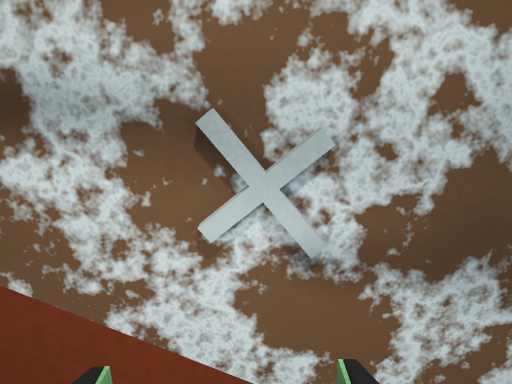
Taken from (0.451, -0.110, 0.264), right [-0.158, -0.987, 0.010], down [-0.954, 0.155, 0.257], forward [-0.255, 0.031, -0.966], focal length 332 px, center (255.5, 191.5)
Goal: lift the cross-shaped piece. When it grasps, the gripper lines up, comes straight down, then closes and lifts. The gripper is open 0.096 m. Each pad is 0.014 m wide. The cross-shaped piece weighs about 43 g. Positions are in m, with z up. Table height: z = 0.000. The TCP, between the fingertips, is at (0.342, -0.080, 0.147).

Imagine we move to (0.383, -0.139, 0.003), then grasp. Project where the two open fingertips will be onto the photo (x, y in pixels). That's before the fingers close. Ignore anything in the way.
(242, 186) and (361, 182)

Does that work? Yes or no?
No

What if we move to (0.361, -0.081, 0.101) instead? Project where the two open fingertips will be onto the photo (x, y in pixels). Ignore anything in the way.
(138, 284) and (314, 279)

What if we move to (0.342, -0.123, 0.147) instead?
(210, 365) and (437, 358)

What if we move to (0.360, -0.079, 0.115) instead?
(126, 300) and (316, 294)

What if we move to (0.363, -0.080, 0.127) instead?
(117, 309) and (322, 303)
